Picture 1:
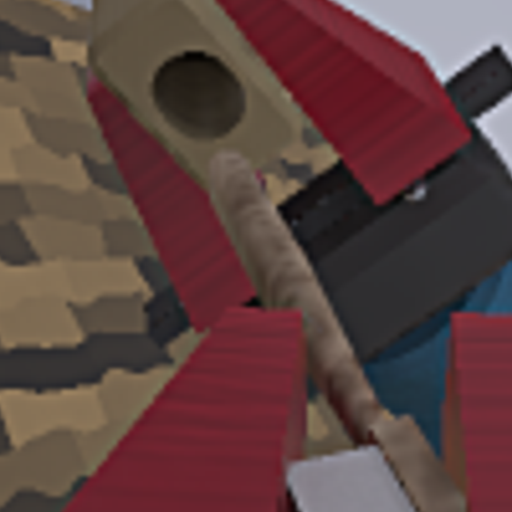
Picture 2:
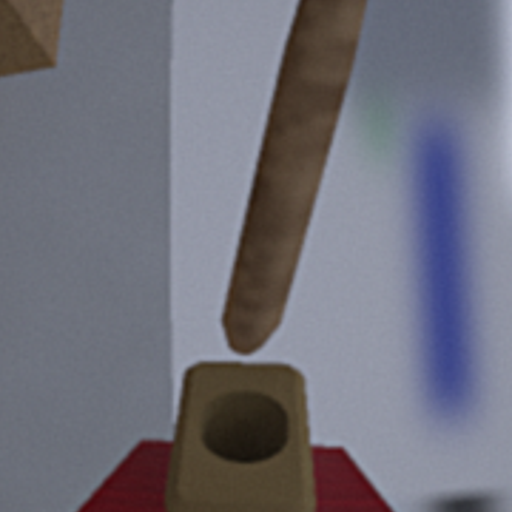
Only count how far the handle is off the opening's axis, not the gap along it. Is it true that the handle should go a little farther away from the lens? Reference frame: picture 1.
No
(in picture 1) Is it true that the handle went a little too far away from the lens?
Yes
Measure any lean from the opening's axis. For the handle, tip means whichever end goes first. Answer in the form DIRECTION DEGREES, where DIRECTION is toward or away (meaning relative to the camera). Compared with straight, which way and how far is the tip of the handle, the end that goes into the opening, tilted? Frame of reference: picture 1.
away 6
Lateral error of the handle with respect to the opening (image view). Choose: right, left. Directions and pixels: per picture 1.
Right
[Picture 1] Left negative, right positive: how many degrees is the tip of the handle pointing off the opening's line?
-8°
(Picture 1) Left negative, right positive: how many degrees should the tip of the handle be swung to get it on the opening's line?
8°
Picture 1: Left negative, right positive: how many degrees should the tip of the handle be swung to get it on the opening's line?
8°
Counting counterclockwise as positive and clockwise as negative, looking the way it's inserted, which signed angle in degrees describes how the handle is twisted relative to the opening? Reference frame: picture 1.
-35°
